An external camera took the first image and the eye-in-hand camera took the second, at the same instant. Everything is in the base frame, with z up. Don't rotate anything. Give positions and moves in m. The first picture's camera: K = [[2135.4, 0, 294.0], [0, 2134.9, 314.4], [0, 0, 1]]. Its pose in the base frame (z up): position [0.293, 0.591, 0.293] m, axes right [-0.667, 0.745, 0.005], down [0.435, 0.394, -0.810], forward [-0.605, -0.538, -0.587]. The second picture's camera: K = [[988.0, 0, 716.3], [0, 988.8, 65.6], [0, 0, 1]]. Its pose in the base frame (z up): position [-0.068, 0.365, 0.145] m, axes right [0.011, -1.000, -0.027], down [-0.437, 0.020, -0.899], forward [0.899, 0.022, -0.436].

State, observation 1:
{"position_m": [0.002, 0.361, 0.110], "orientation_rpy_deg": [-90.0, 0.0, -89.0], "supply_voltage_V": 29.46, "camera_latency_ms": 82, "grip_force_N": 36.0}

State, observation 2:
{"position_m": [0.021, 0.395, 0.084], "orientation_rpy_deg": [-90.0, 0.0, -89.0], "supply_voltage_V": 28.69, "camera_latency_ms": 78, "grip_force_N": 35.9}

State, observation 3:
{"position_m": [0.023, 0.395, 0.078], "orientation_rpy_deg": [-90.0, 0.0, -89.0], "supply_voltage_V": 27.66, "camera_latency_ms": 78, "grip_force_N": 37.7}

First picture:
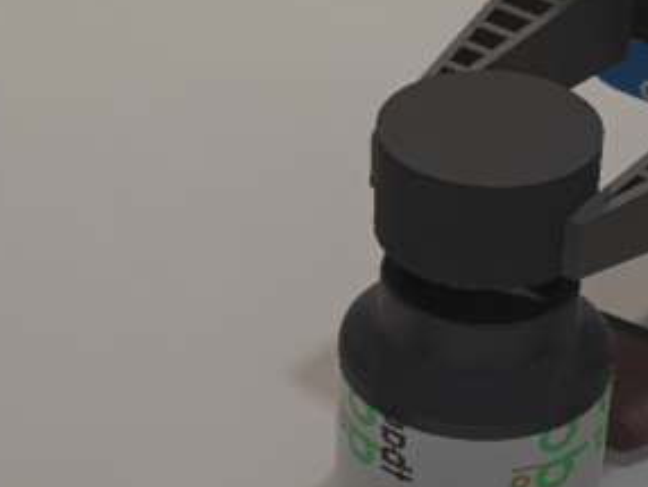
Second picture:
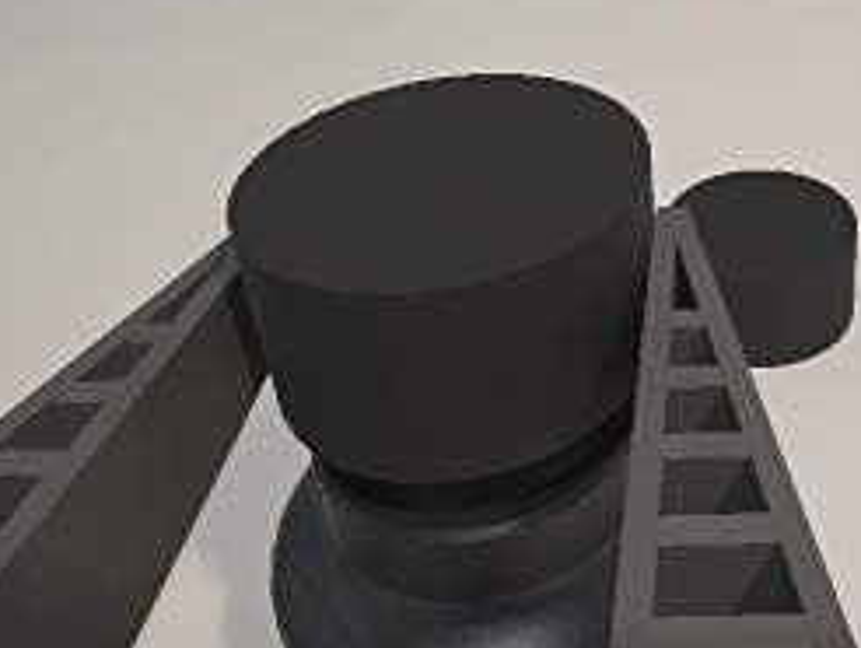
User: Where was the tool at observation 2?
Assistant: [0.021, 0.395, 0.084]
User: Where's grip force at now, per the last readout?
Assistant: 37.7 N
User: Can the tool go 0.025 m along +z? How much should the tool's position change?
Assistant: [0.000, 0.000, 0.025]
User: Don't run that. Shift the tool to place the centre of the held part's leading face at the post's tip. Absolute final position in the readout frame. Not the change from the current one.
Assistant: [0.023, 0.395, 0.069]
